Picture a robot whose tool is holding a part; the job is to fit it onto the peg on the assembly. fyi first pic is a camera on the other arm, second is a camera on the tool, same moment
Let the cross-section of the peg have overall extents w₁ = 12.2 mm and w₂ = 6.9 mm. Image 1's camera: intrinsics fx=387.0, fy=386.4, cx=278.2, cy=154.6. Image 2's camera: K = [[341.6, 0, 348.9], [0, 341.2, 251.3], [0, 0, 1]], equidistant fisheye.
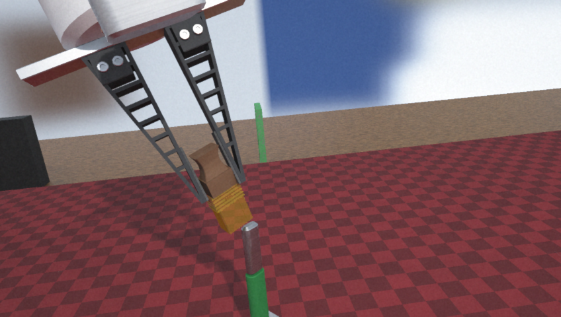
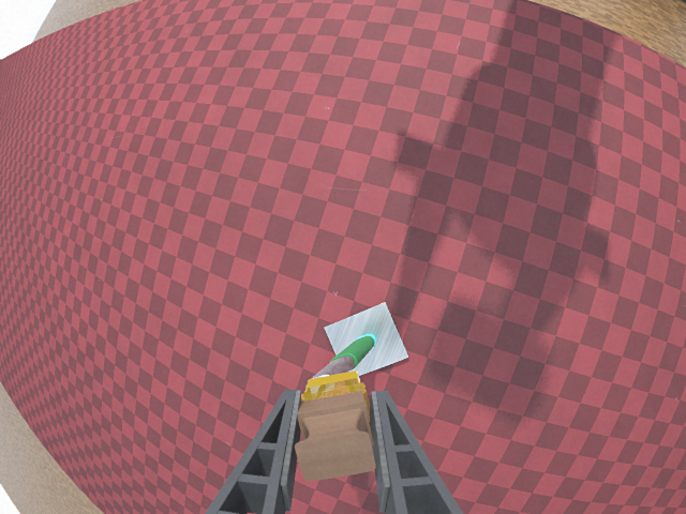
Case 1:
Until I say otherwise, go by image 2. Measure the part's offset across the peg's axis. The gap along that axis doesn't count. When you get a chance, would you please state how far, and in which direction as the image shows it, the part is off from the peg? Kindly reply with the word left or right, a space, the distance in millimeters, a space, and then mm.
right 8 mm
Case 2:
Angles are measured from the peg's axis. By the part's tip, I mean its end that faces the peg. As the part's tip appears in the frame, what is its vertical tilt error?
Tip tilted down
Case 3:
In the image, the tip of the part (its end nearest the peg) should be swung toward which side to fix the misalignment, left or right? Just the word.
right
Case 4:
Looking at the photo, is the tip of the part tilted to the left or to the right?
To the left.
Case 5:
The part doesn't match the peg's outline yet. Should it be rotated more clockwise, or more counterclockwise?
It should be rotated more counterclockwise.
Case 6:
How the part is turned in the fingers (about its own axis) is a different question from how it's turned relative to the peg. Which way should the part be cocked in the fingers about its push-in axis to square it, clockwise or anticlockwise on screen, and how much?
clockwise, 12°
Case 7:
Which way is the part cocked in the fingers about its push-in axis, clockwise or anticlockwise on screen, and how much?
anticlockwise, 12°
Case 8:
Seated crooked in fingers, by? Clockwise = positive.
-12°
